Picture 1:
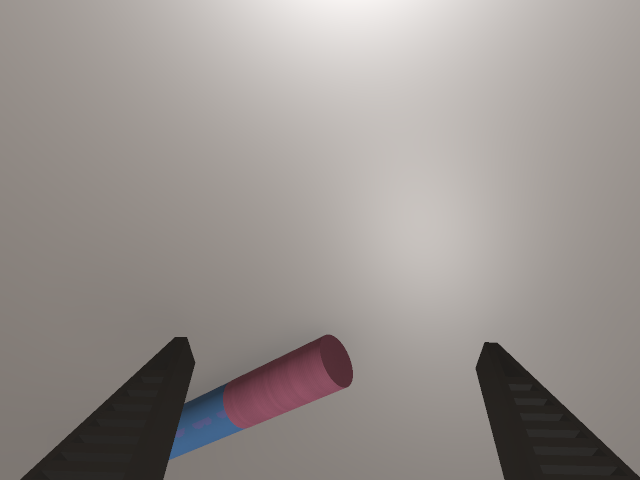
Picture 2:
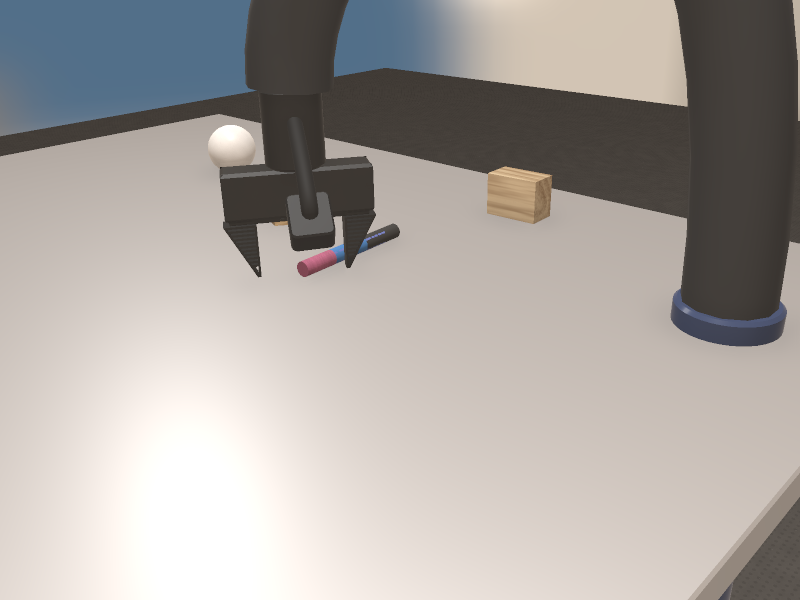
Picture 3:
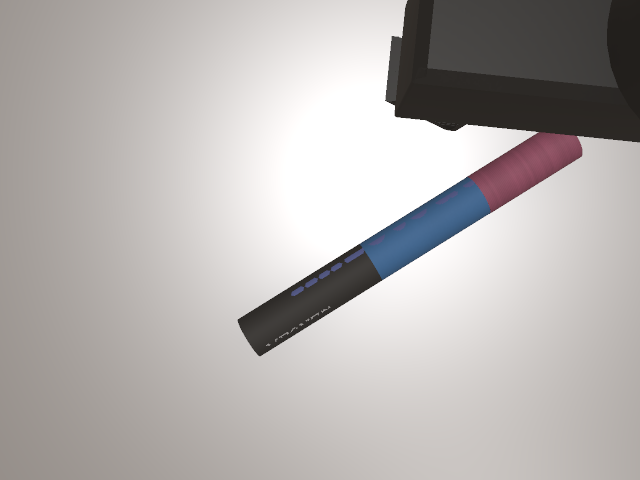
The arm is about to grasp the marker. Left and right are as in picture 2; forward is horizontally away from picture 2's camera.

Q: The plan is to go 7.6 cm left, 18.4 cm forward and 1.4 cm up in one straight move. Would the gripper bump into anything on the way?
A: Yes.
